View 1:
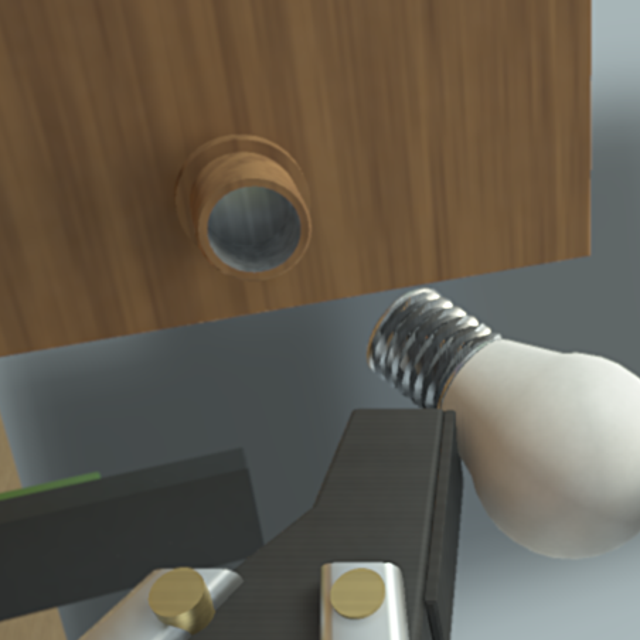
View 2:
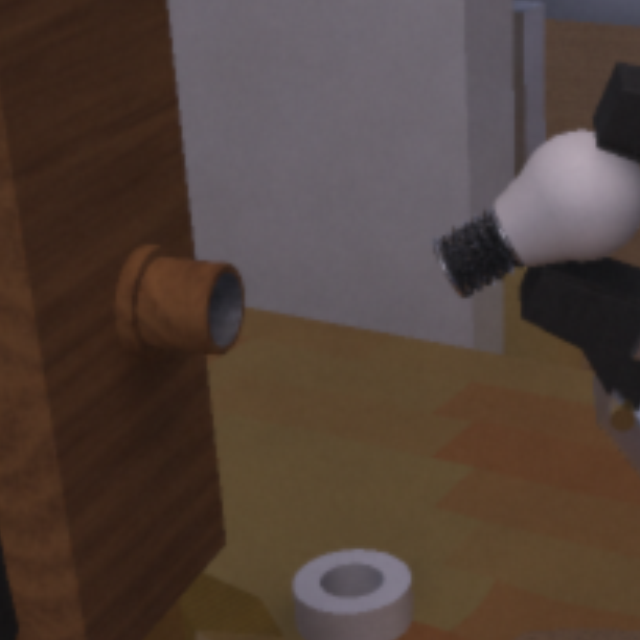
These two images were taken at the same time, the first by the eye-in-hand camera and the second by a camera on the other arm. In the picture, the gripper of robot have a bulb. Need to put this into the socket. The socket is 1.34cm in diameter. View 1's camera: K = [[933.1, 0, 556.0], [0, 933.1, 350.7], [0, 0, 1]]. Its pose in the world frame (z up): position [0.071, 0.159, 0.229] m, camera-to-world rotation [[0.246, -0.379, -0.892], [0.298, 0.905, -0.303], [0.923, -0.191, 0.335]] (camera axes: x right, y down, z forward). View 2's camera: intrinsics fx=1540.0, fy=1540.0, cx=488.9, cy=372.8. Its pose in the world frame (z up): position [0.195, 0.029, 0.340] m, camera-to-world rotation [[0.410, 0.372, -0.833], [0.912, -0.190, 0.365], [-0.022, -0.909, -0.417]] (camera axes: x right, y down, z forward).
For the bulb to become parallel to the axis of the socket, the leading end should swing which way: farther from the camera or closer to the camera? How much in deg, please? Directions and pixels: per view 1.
Farther, 26°

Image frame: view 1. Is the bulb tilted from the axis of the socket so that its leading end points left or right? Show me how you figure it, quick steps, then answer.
Leading end at (402, 330)
30 mm back along its center line: (606, 480)
If it were straight, that would be at (487, 470)
The difference has a component of 115.8 px right
At about 10.38 px/mm, that's 115.8 / 10.38 = 11.2 mm
Its back end leans asin(11.2 / 30) = 22° that way, so its leading end points left
Answer: Left
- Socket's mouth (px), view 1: (255, 230)
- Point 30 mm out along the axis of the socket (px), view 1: (285, 310)
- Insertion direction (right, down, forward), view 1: [-0.39, -0.43, 0.81]
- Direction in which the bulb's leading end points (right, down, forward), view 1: [-0.76, -0.52, 0.38]
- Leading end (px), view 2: (448, 269)
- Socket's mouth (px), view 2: (225, 309)
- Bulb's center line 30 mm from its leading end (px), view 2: (607, 182)
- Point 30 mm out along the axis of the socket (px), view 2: (384, 325)
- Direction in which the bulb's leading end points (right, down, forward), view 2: [-0.87, 0.46, 0.17]
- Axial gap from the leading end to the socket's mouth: 42.3 mm
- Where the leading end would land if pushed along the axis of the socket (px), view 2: (217, 249)
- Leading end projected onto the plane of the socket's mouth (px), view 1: (332, 214)
